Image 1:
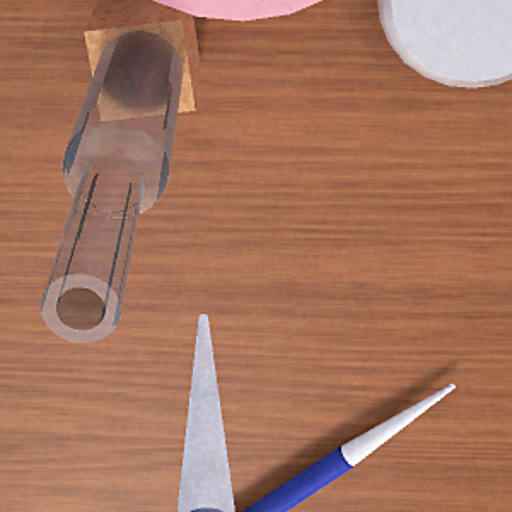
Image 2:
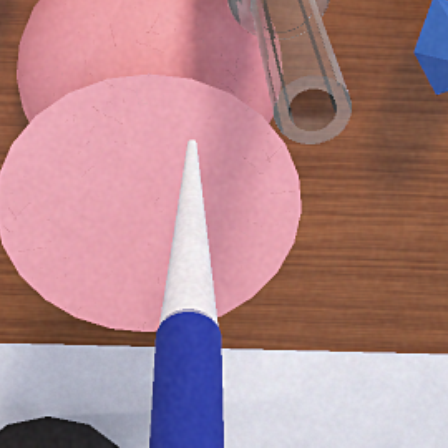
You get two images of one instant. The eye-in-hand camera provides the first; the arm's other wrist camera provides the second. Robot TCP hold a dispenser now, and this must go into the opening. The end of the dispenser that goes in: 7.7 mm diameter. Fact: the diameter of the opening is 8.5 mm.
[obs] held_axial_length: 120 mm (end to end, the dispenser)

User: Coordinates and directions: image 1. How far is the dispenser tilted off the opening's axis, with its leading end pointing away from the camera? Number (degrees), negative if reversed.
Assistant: 1

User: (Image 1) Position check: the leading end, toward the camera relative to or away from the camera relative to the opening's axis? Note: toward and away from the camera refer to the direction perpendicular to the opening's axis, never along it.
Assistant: toward

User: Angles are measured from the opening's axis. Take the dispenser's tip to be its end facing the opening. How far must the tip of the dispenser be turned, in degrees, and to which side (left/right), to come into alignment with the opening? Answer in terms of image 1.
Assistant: 2 degrees, right
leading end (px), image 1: (203, 317)
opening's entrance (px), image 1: (80, 309)
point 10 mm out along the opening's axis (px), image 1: (72, 343)
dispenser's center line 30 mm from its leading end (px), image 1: (205, 441)
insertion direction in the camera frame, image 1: [0.01, -0.34, 0.94]
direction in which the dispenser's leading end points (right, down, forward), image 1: [-0.03, -0.34, 0.94]
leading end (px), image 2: (191, 143)
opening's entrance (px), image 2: (312, 110)
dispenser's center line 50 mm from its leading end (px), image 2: (188, 351)
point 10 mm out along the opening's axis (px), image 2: (321, 139)
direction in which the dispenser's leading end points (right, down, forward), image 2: [0.00, -0.40, 0.92]
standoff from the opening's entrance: 7.1 mm
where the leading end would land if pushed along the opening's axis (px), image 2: (190, 122)
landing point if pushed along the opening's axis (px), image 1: (204, 293)
